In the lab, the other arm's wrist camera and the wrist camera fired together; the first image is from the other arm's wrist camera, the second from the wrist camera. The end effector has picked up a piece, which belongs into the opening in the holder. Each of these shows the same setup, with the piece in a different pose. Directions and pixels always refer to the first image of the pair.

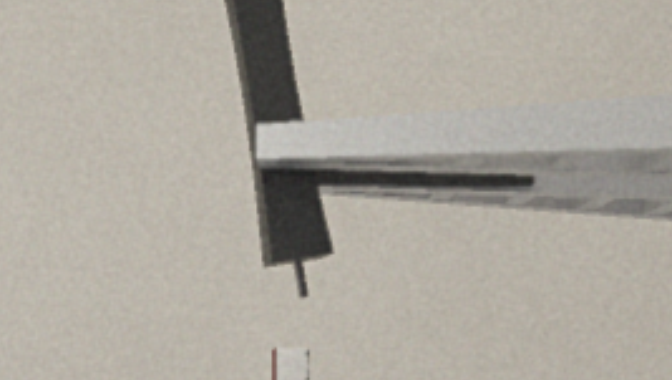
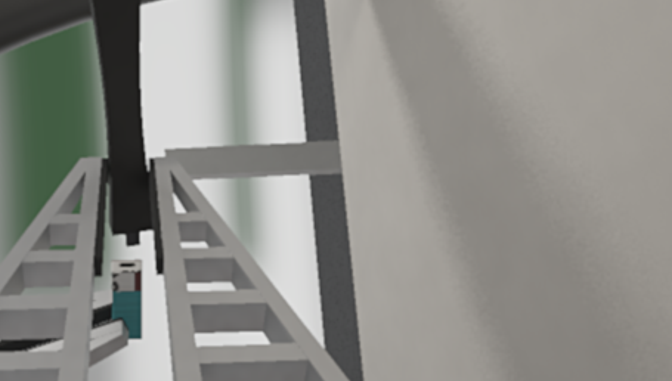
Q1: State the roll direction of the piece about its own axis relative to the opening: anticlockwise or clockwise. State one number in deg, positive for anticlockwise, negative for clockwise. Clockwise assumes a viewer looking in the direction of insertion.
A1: 8
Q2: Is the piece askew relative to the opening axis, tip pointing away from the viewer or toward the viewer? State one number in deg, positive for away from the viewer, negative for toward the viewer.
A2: 4
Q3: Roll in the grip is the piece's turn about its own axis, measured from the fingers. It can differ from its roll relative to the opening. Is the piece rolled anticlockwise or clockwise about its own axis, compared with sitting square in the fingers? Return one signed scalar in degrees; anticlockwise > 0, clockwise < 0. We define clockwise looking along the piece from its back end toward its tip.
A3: 8
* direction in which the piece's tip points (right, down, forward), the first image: [0.16, 0.98, 0.13]

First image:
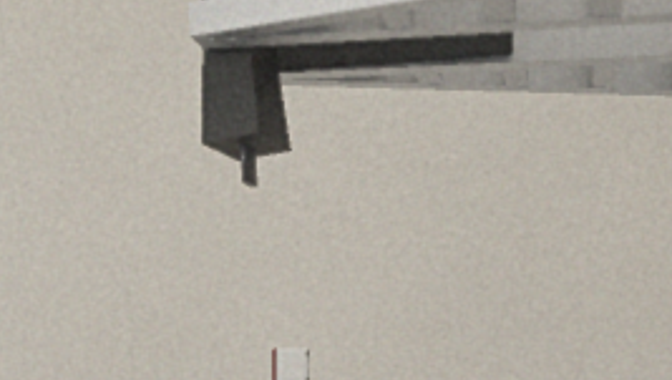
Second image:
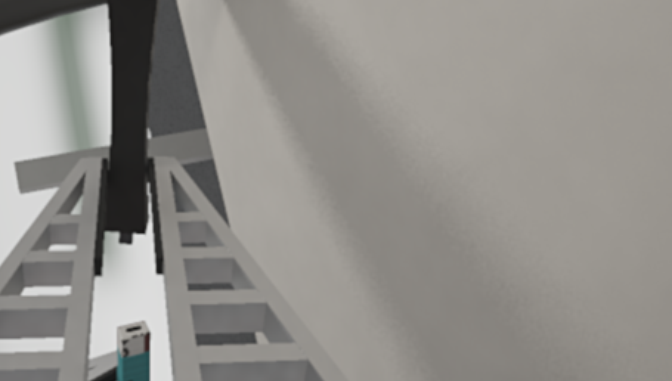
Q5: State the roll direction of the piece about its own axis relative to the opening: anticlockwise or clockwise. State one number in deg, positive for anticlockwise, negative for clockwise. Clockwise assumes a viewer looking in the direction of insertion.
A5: -25
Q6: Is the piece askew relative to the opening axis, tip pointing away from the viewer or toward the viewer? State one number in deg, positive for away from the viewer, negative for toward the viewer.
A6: -4
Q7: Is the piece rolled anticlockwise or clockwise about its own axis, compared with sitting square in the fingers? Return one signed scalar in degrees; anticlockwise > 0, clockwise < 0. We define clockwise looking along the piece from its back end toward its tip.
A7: -8
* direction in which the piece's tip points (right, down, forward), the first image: [0.07, 1.00, -0.01]

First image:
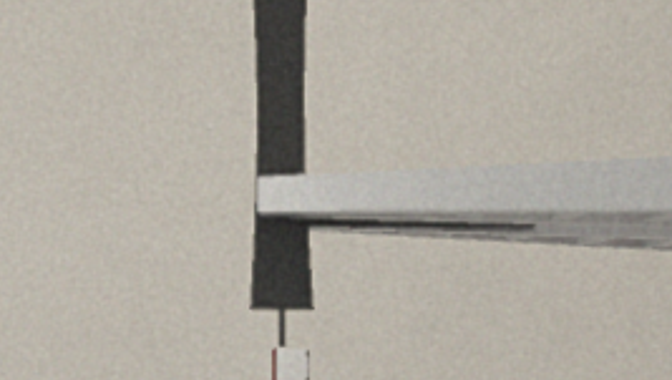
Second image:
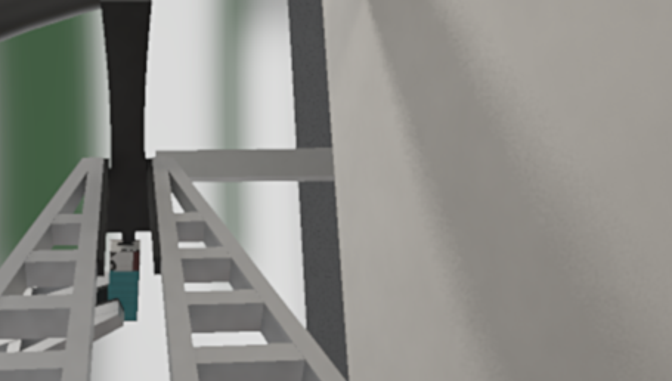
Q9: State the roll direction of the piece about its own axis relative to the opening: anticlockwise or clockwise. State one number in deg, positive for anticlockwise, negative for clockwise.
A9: 0
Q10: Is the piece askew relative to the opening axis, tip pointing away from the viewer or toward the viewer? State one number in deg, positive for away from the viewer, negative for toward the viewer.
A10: 2
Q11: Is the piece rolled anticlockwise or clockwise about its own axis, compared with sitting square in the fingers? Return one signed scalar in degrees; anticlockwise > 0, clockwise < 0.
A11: 0
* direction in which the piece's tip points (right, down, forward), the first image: [0.00, 1.00, 0.09]

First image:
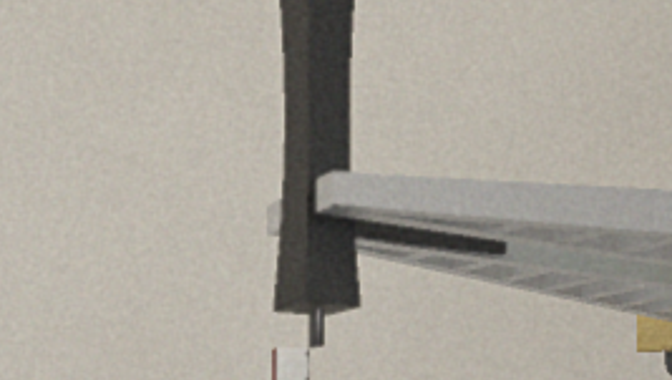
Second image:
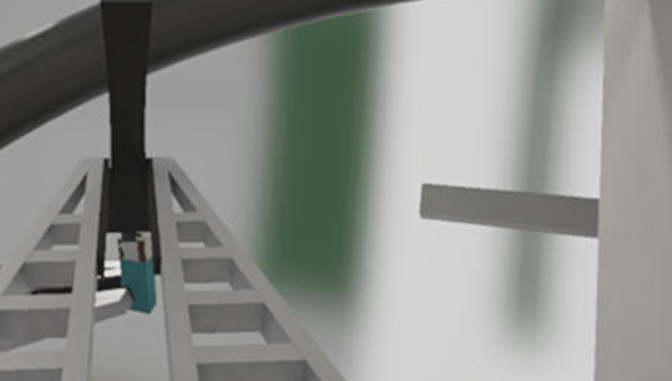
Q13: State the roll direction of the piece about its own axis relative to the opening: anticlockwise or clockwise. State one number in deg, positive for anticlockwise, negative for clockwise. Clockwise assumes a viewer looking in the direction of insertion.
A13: 26
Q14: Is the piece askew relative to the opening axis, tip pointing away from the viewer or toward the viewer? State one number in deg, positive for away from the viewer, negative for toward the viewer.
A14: -4
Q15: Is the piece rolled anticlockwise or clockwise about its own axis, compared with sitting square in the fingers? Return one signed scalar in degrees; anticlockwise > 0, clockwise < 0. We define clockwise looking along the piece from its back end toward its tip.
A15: 0
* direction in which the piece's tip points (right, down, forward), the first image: [0.00, 1.00, -0.02]

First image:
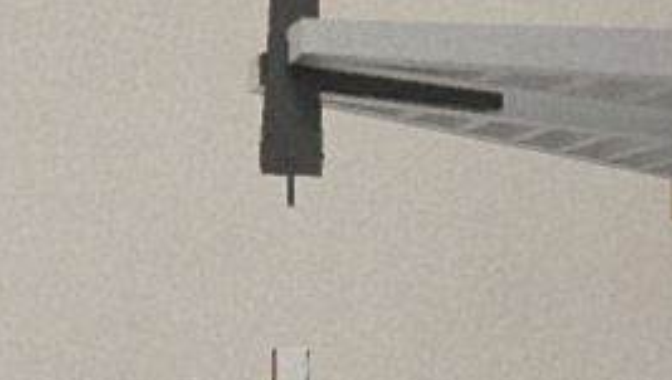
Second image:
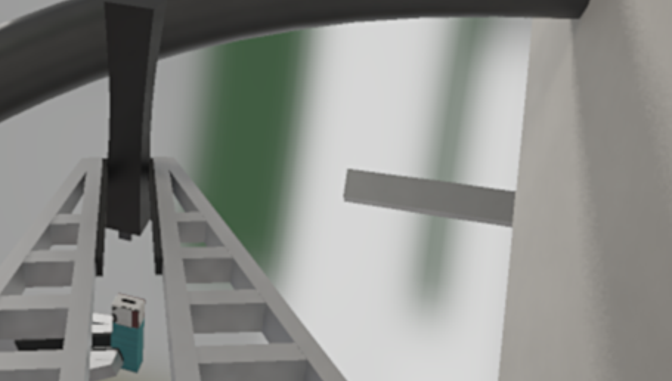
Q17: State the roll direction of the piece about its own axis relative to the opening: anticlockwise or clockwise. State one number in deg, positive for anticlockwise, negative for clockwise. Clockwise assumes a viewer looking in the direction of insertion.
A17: 0
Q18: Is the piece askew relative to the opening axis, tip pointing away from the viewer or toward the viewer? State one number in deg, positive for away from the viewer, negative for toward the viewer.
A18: -2
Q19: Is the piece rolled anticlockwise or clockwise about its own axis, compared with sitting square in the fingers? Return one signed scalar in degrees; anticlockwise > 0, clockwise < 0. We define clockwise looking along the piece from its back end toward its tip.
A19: -21
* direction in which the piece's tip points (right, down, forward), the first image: [-0.02, 1.00, 0.02]
